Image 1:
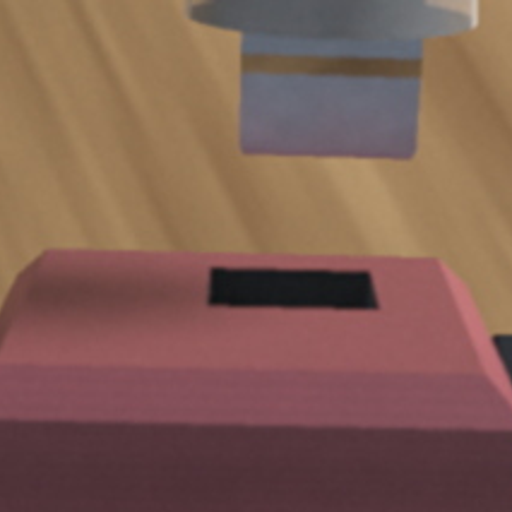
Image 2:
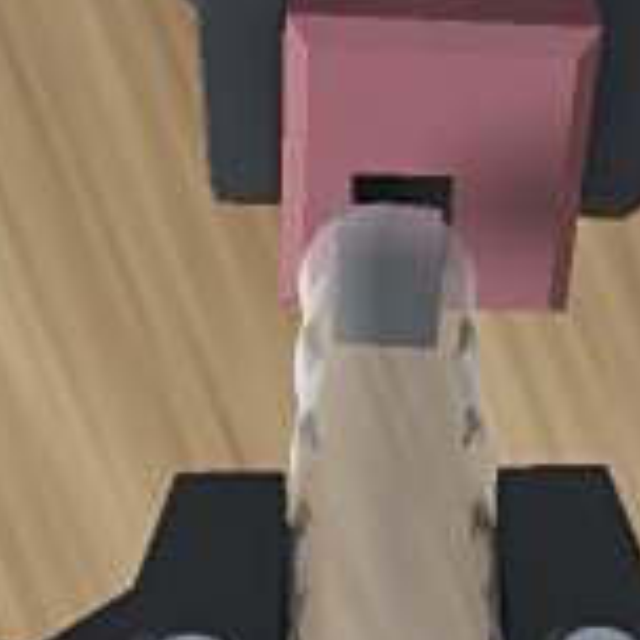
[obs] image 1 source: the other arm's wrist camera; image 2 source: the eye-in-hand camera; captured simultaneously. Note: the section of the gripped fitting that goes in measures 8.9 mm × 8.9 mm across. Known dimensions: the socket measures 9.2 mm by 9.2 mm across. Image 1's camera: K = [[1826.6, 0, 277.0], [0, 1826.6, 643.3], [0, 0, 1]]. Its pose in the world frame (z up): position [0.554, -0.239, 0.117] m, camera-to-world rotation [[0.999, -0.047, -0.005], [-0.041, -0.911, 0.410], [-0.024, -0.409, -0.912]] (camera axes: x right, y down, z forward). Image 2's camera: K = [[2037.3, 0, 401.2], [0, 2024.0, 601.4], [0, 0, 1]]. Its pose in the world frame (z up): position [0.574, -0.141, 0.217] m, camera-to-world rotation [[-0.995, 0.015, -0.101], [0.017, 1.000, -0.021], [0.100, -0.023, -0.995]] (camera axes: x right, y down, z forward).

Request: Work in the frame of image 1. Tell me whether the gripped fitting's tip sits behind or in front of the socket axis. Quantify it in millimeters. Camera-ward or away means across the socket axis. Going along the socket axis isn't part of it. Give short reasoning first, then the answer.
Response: Image 1: leading end at [325, 139], socket at [291, 287]
Image 2: leading end at [386, 249], socket at [401, 219]
Let g be the gap along the axis, d the offset away from image 1's camera, and s the offset to the right in image 1
s ≈ 1.5 mm
In image 1 it looks 7.7 mm out along the axis: 0.97 g + 0.23 d = 7.7
In image 2 it looks 2.5 mm out along the axis: 0.49 g + 0.87 d - 0.1 s = 2.5
Solving: g = 8.3 mm, d = -1.6 mm
So: In front, 1.6 mm

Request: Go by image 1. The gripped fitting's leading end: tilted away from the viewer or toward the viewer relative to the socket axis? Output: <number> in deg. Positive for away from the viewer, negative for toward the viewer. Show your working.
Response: If it were straight, the gripped fitting would be seen about 81° from end-on
It's seen about 78° from end-on
Its tail end leans 81 - 78 = 3° toward the viewer, so its leading end points away from the viewer
So: 3

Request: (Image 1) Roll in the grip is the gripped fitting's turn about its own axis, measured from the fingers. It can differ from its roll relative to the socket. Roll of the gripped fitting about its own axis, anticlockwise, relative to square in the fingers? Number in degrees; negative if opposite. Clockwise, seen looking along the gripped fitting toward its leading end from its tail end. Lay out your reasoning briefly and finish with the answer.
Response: Across its leading end, its midline runs from [244, 137] to [406, 142]
Square in the fingers, that would run from [244, 138] to [405, 140]
So it's rolled about 5° clockwise
So: -5

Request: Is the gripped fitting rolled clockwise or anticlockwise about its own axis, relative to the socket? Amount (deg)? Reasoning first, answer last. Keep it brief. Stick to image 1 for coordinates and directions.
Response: Across its leading end, its midline runs from [244, 137] to [406, 142]
Matched to the socket, that would run from [244, 137] to [405, 141]
So it's rolled about 1° clockwise
So: Clockwise, 1 deg
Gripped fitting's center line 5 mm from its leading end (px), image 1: [329, 40]
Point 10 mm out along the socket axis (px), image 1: [297, 100]
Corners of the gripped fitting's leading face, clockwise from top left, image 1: [246, 121], [401, 125], [411, 159], [243, 154]
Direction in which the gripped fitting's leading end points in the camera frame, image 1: [-0.03, 0.89, 0.45]
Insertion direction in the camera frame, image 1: [-0.03, 0.91, 0.41]
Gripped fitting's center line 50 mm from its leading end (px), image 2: [393, 592]
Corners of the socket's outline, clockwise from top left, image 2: [352, 172], [455, 176], [448, 265], [348, 261]
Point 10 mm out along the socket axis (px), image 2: [402, 276]
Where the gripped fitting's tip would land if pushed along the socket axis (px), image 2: [385, 203]
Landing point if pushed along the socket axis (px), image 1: [319, 295]

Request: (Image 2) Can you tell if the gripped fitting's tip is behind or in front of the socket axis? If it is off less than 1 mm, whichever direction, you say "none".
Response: In front

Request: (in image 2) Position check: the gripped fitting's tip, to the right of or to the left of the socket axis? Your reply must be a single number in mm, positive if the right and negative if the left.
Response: -1.4
